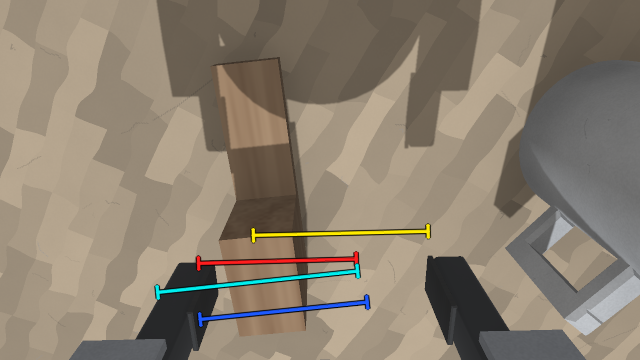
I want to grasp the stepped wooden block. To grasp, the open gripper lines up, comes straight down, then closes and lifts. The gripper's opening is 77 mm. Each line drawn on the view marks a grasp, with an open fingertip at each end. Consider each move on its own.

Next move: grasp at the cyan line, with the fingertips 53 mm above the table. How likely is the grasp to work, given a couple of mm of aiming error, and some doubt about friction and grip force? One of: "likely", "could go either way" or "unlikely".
unlikely

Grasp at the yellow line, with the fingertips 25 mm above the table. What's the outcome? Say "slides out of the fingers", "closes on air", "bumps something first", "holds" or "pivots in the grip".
bumps something first
